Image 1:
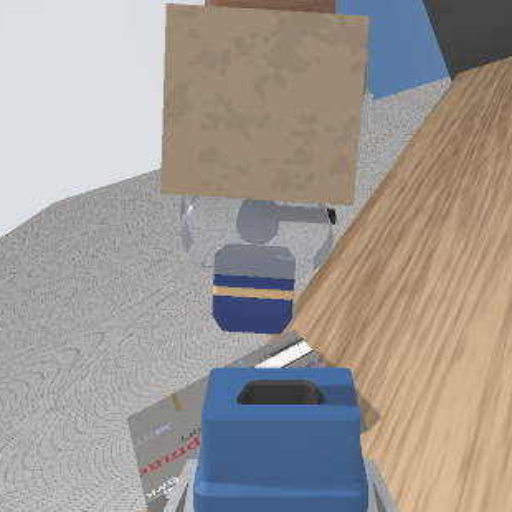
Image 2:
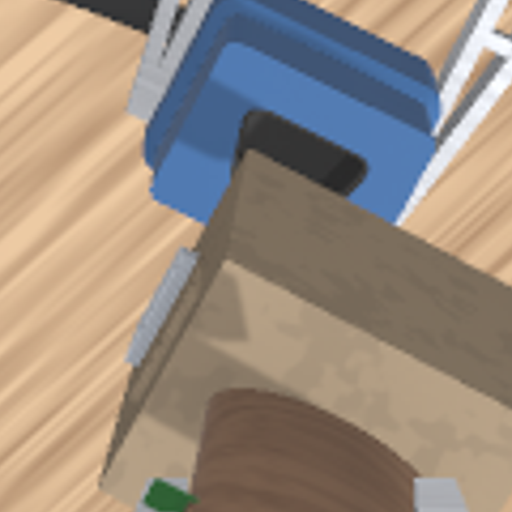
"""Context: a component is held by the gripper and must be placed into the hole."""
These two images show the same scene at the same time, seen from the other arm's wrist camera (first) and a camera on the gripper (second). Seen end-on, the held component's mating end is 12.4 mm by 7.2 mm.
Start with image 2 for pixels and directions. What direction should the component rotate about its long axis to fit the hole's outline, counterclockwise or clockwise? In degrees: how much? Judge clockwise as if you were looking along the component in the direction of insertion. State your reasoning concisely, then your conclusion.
Across its tip, its midline runs from (295, 206) to (379, 250)
Matched to the hole, that would run from (295, 206) to (379, 249)
So it's rolled about 1° clockwise
=> counterclockwise, 1°
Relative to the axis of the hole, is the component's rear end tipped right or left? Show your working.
Tip at (337, 228)
50 mm back along its center line: (321, 464)
If it were straight, that would be at (358, 482)
The difference has a component of 35.6 px left
At about 13.45 px/mm, that's 35.6 / 13.45 = 2.6 mm
Its rear end leans asin(2.6 / 50) = 3° that way, so its tip points right
=> left
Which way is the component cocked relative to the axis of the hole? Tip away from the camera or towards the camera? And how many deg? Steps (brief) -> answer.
Tip at (337, 228)
50 mm back along its center line: (321, 464)
If it were straight, that would be at (358, 482)
The difference has a component of 19.2 px towards the camera
At about 12.41 px/mm, that's 19.2 / 12.41 = 1.5 mm
Its rear end leans asin(1.5 / 50) = 2° that way, so its tip points away from the camera
=> away, 2°
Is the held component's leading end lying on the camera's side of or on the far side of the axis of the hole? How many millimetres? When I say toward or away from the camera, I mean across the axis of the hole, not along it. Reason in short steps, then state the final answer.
Image 2: tip at (337, 228), hole at (293, 169)
Image 1: tip at (251, 326), hole at (280, 392)
Let g be the gap along the axis, d the offset away from image 2's camera, and s the offset to the right in image 2
s ≈ 4.1 mm
In image 2 it looks 5.8 mm out along the axis: 0.35 g + 0.94 d - 0.03 s = 5.8
In image 1 it looks 10.2 mm out along the axis: 0.9 g + 0.38 d - 0.22 s = 10.2
Solving: g = 11.5 mm, d = 2.0 mm
=> far side, 2.0 mm
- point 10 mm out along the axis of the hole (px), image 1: (280, 334)
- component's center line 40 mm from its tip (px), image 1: (266, 73)
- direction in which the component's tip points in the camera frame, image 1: [-0.06, 0.97, 0.22]
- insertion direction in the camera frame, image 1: [0.00, 0.98, 0.22]
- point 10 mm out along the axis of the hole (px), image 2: (294, 204)
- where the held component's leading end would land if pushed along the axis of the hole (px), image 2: (334, 186)
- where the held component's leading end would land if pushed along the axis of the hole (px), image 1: (252, 392)
